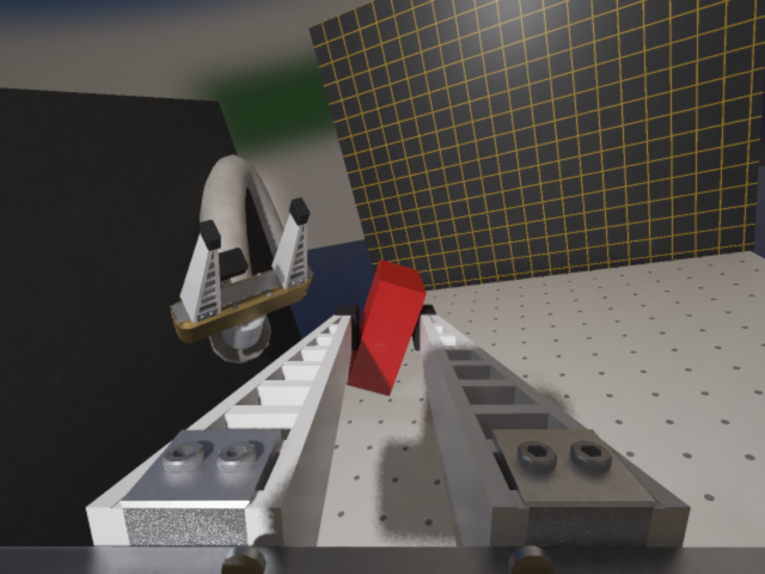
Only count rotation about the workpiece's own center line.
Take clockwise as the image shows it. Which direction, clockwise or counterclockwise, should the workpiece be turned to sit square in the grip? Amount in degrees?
counterclockwise, 18°
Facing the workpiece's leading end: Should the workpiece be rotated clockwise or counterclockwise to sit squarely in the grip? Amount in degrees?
clockwise, 18°
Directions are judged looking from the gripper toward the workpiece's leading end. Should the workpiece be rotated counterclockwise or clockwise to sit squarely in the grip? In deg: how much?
counterclockwise, 18°
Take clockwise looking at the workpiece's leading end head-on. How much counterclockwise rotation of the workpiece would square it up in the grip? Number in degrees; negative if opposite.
-18
